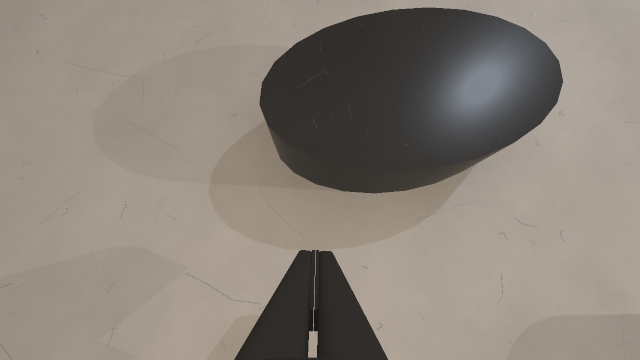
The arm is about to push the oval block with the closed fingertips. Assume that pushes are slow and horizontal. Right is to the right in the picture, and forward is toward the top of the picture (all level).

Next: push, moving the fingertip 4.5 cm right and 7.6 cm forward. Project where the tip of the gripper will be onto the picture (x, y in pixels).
[413, 88]

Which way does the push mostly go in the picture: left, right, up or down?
up

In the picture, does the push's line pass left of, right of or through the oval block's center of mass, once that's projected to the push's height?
Through it

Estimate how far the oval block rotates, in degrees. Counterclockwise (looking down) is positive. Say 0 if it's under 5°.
0

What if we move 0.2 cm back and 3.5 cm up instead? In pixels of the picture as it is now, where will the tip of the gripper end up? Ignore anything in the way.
[315, 274]

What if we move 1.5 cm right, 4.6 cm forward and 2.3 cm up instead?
[359, 126]

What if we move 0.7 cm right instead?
[334, 261]

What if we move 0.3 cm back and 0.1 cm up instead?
[315, 268]
